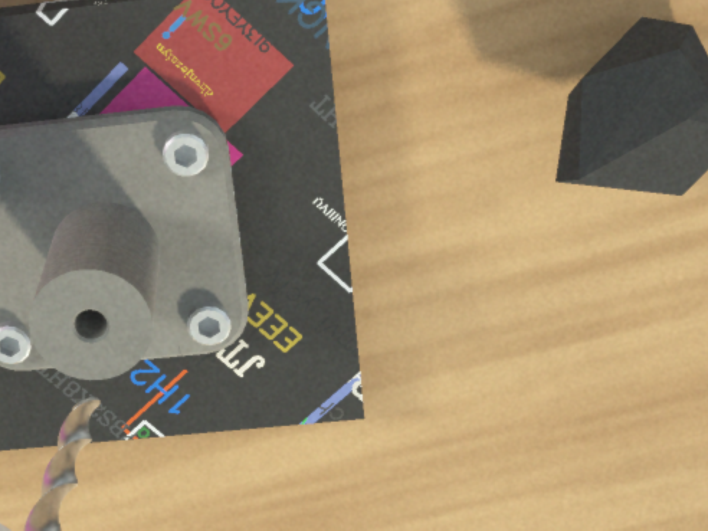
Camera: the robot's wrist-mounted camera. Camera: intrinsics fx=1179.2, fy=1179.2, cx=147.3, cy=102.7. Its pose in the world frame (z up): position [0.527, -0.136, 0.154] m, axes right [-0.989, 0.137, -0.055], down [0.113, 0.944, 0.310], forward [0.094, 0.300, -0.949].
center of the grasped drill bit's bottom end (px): [86, 406]
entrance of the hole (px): [90, 325]
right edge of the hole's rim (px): [106, 328]
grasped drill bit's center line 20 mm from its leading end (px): [48, 514]
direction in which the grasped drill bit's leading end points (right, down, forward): [0.11, -0.21, 0.97]
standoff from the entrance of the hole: 21 mm
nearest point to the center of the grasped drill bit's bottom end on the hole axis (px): [69, 427]
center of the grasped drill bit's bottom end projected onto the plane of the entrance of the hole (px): [104, 306]

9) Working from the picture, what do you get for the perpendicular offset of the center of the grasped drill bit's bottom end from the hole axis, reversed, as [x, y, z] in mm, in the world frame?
[2.1, 2.3, 0.0]

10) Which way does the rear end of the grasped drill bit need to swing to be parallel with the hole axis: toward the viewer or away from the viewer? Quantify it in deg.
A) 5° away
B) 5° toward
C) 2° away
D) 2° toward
A

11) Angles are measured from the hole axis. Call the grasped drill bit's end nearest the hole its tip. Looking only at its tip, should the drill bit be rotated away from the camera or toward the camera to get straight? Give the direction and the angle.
Toward the camera, 5°

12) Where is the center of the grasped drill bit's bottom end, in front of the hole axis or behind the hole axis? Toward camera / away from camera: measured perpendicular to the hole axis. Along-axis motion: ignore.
in front

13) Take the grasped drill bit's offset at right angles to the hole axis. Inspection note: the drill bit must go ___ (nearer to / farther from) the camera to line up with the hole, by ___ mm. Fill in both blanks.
Farther from, 3 mm

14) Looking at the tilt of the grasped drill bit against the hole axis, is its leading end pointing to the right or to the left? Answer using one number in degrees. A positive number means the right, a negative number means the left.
4

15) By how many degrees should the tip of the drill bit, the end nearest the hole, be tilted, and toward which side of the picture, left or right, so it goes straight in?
4° to the left

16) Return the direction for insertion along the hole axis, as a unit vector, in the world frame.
[0.00, 0.00, -1.00]

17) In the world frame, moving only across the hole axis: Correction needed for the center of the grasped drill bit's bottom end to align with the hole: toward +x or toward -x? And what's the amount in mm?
+x, 2 mm
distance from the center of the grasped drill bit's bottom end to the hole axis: 3 mm
